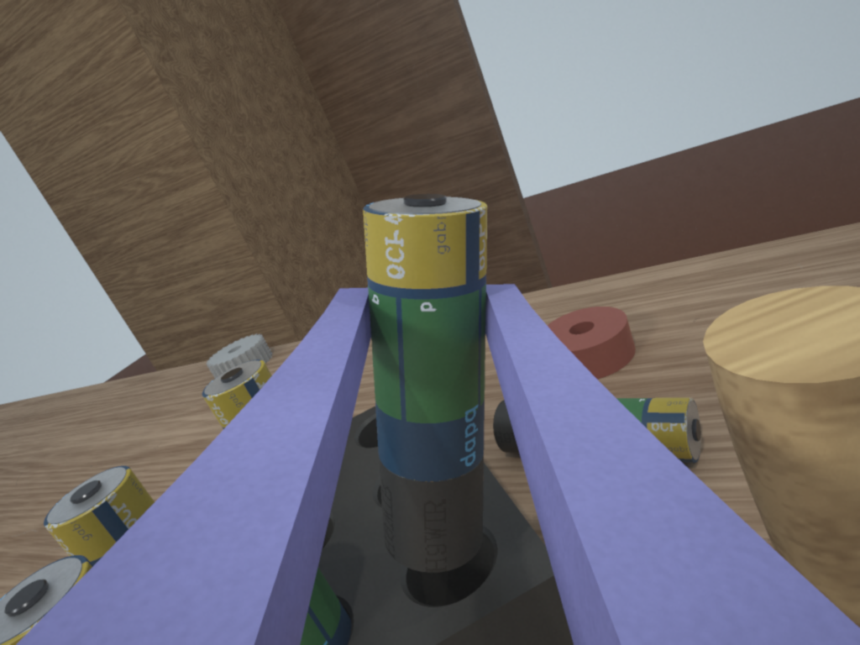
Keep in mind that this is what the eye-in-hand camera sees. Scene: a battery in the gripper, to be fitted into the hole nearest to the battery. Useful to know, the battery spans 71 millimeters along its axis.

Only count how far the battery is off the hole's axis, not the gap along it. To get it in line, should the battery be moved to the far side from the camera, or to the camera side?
To the far side from the camera, 4.7 mm.
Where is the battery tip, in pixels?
(433, 536)
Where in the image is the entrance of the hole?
(448, 560)
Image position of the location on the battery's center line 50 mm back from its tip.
(427, 315)
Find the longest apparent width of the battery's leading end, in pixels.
98 px
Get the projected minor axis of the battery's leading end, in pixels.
70 px
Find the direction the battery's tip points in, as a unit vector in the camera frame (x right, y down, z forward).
[0.02, 0.94, 0.35]
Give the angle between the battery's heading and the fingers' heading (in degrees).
90 deg
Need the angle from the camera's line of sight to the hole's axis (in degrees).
48 deg
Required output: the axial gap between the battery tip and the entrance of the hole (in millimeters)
12.0 mm
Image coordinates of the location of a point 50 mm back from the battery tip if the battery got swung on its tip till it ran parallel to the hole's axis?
(332, 336)
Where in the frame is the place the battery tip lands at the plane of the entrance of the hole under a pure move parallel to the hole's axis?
(453, 575)
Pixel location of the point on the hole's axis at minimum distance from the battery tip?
(428, 522)
